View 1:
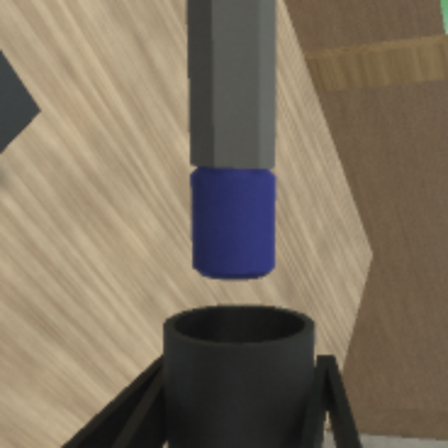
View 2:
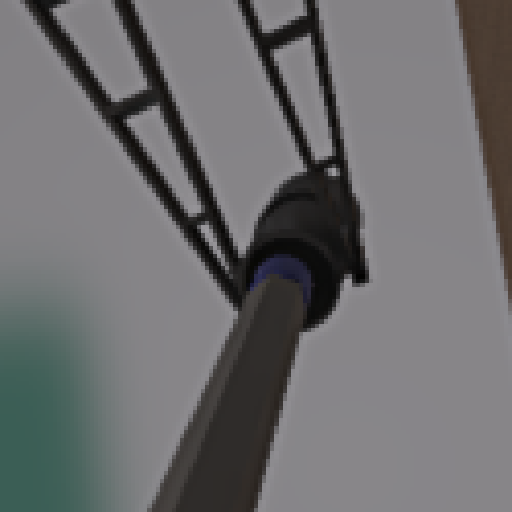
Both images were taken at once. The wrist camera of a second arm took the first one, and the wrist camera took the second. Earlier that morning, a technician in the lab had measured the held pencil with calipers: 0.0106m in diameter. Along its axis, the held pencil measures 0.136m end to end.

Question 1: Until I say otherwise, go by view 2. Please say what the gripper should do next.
It's lined up and straight, so slide it straight in.
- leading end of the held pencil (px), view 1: (234, 273)
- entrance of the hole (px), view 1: (240, 323)
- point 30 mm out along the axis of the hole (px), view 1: (241, 91)
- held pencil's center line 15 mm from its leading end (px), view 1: (233, 155)
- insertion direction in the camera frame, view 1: [-0.05, 0.97, 0.25]
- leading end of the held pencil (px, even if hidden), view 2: (284, 283)
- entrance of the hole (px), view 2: (288, 282)
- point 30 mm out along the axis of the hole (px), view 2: (270, 325)
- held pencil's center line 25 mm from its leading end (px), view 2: (270, 321)
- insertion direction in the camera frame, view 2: [0.05, -0.39, 0.92]
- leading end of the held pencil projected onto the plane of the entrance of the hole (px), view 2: (288, 274)
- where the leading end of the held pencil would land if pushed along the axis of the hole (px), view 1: (234, 326)
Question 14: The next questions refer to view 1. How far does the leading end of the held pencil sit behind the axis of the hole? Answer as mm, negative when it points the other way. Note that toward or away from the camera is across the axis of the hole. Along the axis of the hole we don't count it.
-1
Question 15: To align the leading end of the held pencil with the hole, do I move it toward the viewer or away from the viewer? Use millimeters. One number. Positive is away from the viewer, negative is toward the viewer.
1
